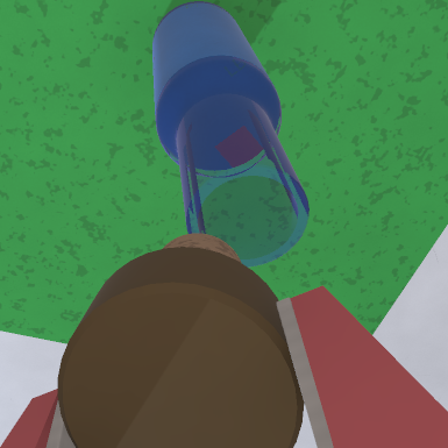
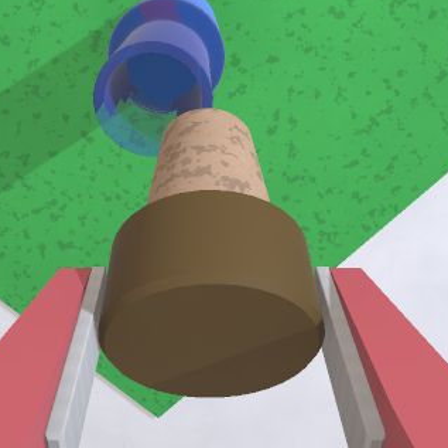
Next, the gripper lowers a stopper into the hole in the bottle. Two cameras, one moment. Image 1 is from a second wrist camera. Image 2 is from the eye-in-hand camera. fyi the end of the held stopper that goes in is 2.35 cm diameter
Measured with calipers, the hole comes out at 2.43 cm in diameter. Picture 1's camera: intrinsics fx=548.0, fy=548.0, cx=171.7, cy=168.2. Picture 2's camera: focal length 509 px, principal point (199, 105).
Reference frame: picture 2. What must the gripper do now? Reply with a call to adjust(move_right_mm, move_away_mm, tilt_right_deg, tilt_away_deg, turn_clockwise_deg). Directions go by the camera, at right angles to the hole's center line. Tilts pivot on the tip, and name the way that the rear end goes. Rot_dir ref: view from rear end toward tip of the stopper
adjust(-13.4, -2.9, -2, -20, 0)
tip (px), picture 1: (198, 277)
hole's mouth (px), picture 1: (248, 219)
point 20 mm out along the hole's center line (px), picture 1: (263, 273)
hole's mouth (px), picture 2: (153, 101)
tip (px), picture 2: (206, 144)
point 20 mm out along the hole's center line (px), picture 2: (145, 126)
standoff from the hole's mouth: 18.7 mm
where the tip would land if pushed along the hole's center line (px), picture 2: (205, 118)
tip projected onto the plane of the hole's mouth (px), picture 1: (191, 226)
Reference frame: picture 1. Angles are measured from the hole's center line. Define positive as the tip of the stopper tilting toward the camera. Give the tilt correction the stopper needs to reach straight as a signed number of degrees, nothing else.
20
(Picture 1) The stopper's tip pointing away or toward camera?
away
